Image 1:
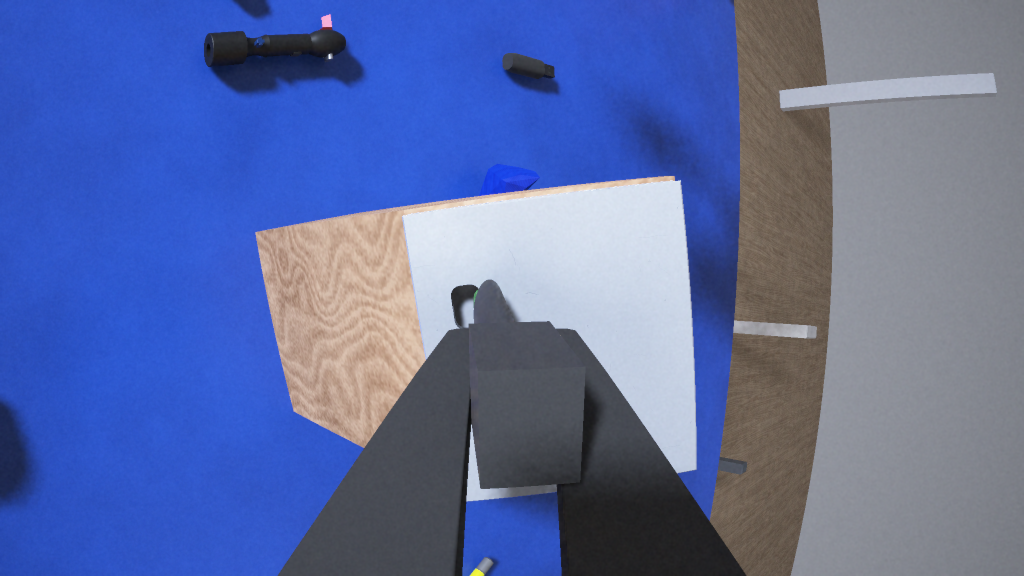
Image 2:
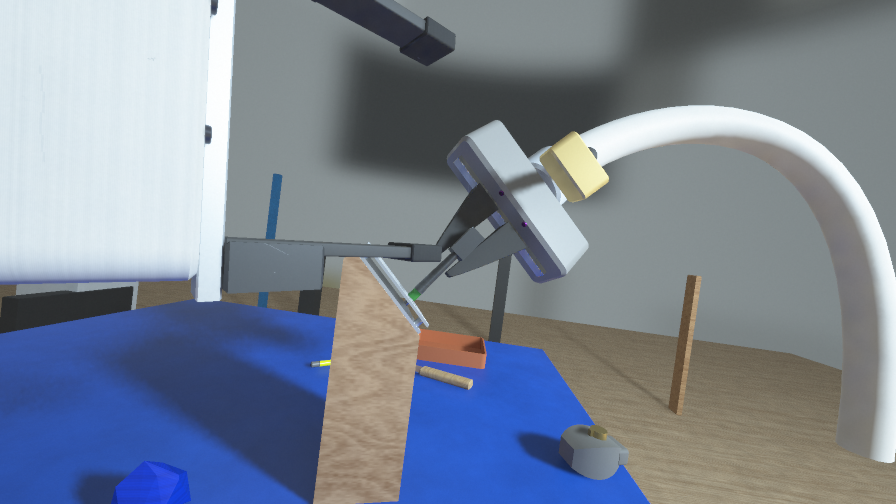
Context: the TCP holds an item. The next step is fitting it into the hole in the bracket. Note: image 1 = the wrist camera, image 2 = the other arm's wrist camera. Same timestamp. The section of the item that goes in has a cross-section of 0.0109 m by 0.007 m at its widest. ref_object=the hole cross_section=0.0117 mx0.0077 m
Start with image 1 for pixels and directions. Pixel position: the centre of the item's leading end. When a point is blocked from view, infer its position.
[487, 309]
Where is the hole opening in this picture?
[467, 307]
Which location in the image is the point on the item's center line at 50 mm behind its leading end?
[510, 372]
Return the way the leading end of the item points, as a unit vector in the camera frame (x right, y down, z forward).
[-0.12, -0.18, 0.98]
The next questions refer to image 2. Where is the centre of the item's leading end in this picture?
[410, 297]
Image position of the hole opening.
[414, 303]
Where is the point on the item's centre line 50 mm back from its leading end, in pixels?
[456, 253]
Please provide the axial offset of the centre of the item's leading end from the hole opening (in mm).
0.6 mm
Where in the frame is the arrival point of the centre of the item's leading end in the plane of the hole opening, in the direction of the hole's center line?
[410, 298]
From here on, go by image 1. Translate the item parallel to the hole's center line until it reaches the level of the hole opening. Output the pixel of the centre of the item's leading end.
[487, 308]
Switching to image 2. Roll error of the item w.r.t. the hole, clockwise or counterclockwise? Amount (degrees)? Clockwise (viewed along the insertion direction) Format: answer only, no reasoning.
Clockwise, 8 degrees
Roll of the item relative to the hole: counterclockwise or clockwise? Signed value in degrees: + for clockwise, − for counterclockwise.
8
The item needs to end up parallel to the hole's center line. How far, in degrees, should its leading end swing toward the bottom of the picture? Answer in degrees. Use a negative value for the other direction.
-7
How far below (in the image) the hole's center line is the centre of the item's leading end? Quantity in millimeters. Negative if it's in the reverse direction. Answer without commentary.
-5.1
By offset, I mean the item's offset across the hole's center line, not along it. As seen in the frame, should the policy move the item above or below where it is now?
Below
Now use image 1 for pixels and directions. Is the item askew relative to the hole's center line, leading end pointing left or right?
Left
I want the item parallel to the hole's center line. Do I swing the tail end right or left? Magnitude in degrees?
Left, 7 degrees
